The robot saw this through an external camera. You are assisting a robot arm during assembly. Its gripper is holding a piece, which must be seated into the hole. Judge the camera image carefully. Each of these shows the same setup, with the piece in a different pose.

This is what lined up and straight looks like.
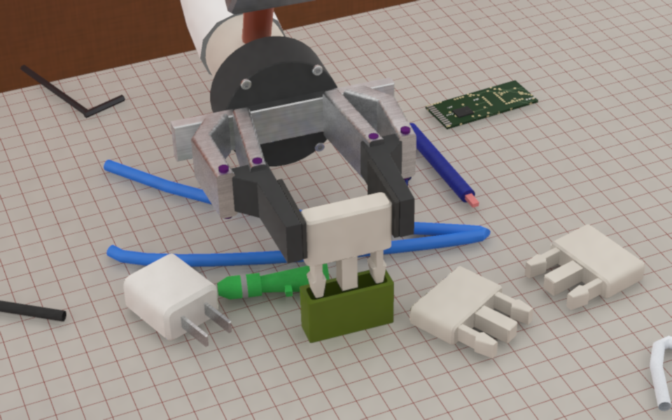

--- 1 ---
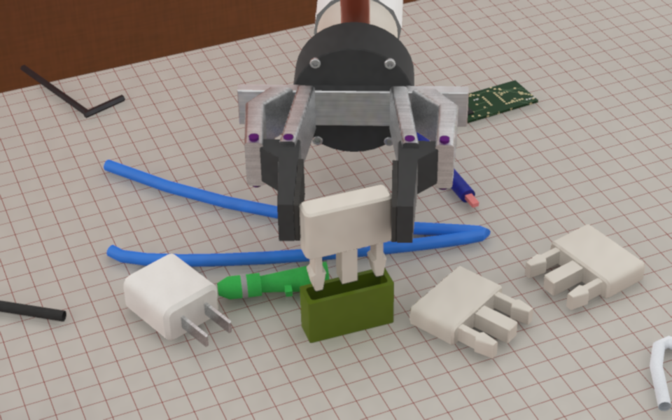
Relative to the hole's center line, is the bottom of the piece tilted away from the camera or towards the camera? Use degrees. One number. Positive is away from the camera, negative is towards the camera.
0
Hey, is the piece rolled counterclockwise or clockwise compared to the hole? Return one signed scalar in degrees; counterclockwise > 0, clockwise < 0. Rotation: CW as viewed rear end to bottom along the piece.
0
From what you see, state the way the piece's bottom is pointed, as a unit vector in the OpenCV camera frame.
[0.02, 0.80, 0.60]
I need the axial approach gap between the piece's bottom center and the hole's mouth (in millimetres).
4

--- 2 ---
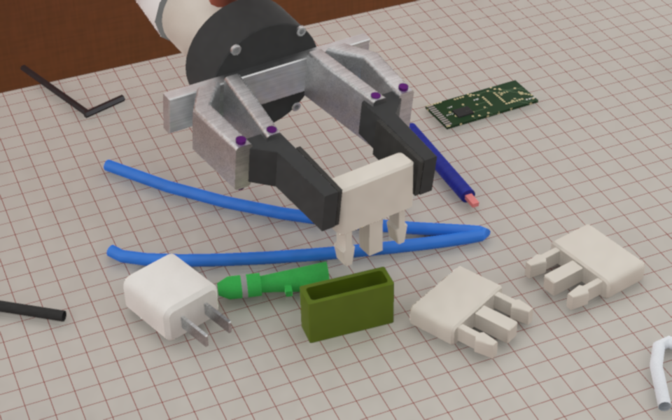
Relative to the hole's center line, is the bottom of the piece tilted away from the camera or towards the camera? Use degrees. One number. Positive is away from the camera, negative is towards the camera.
0
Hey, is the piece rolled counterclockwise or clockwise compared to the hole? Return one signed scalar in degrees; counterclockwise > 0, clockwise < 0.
14
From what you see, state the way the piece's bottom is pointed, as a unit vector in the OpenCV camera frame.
[0.01, 0.80, 0.60]
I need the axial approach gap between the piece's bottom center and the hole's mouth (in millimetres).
9

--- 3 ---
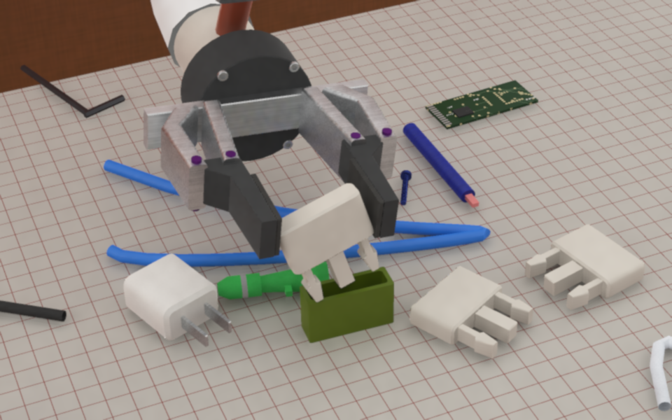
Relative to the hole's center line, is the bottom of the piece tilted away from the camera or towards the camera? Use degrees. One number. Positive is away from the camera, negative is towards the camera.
2
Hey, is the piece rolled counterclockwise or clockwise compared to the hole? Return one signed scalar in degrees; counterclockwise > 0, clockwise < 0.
5
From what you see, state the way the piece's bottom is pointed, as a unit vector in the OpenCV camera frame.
[0.30, 0.74, 0.60]
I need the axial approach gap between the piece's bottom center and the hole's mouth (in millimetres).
5
